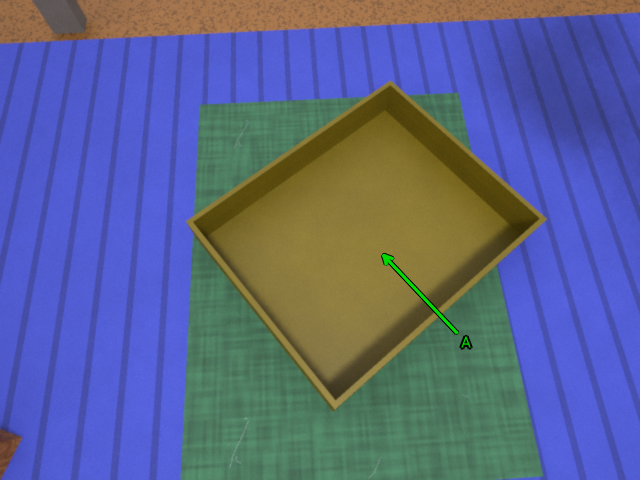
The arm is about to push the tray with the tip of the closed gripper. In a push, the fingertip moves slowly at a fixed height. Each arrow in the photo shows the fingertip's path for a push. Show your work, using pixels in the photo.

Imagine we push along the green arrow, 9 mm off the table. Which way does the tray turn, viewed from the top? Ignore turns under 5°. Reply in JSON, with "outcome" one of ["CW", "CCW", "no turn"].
Center of mass: (363, 233)
Path: (456, 332) to (383, 255)
The line of the push goes through the center of mass.
That leaves almost no lever to turn it.
Answer: {"outcome": "no turn"}
